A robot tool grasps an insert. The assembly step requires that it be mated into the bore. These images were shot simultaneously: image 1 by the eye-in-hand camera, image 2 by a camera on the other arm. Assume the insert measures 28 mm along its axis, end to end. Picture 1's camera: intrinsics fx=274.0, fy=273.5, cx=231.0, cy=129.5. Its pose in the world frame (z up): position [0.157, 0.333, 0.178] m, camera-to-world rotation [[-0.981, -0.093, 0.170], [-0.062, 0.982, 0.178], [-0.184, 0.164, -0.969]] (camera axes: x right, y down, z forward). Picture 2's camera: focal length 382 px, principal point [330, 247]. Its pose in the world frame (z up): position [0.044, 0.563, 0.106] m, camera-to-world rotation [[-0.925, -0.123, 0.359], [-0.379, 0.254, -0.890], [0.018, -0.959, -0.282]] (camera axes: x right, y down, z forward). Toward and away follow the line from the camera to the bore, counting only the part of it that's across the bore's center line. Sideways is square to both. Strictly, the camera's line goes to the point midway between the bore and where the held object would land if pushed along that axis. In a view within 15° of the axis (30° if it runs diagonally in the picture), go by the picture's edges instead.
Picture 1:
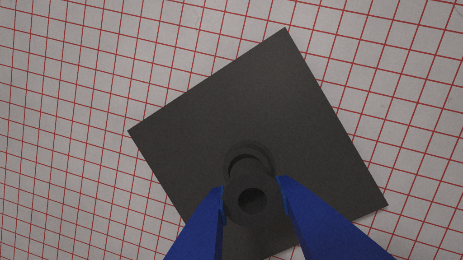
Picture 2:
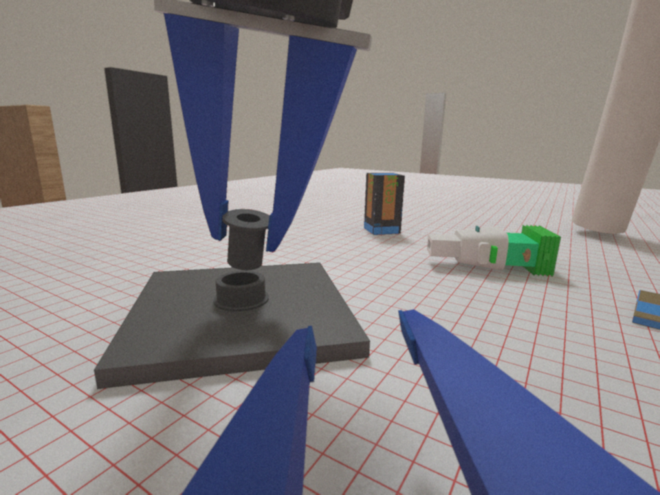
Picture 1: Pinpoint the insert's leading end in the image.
[248, 175]
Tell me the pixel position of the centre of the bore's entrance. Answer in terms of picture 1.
[246, 172]
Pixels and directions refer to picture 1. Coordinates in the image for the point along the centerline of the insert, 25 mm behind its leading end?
[252, 197]
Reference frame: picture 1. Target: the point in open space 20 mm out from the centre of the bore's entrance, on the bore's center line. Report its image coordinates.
[241, 184]
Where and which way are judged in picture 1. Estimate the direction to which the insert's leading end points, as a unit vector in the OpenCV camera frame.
[0.00, -0.26, 0.97]
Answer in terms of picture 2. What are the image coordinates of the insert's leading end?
[244, 261]
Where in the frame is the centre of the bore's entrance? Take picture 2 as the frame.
[240, 278]
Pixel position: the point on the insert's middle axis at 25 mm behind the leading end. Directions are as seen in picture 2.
[248, 222]
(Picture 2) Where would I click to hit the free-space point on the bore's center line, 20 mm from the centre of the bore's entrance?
[238, 246]
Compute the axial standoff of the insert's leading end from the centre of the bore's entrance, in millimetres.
10.4 mm
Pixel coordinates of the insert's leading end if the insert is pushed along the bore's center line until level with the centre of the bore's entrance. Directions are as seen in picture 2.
[245, 278]
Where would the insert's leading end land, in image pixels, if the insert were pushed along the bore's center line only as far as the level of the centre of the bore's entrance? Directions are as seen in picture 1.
[250, 169]
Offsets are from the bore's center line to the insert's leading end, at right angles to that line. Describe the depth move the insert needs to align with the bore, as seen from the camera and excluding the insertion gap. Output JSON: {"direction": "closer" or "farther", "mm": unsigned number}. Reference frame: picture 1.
{"direction": "farther", "mm": 2.4}
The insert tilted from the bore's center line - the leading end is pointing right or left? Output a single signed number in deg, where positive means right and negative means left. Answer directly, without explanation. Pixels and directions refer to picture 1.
-12
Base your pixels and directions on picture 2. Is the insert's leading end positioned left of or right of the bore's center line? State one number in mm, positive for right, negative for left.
+3.1
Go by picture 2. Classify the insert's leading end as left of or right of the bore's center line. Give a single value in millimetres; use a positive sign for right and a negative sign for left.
+3.1
